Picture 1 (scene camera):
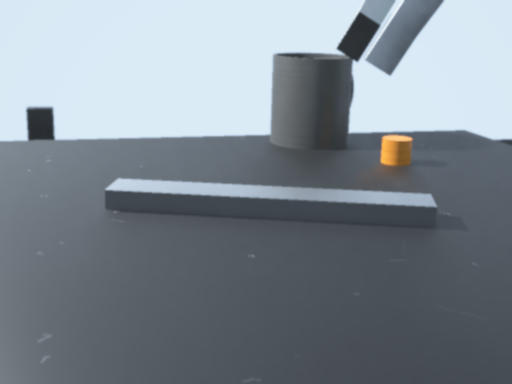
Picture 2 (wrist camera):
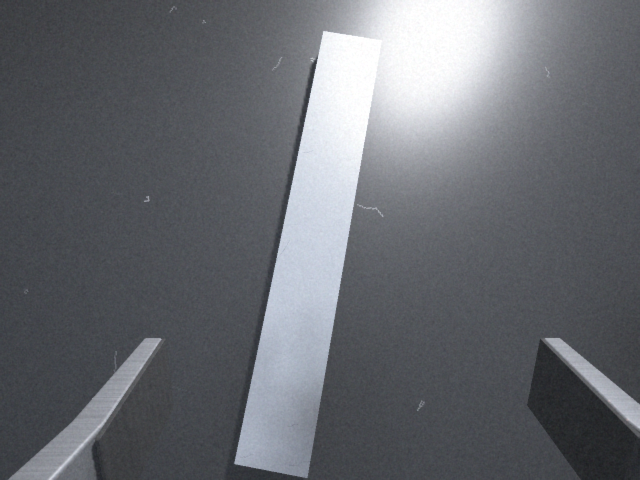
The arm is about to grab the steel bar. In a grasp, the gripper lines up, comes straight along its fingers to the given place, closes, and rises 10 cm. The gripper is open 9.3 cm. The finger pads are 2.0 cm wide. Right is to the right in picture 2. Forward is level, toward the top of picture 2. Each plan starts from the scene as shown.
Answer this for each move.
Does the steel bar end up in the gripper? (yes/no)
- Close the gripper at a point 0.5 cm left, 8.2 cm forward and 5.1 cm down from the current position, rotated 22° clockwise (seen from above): no
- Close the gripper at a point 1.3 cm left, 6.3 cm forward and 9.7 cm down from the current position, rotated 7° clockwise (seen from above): yes
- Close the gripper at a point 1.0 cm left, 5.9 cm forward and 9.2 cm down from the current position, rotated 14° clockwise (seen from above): yes
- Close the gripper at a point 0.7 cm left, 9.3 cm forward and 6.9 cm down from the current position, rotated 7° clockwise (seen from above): no
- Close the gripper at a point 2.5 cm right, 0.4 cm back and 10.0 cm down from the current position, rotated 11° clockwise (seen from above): no
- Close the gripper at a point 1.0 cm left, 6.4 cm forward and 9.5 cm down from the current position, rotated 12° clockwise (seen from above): yes
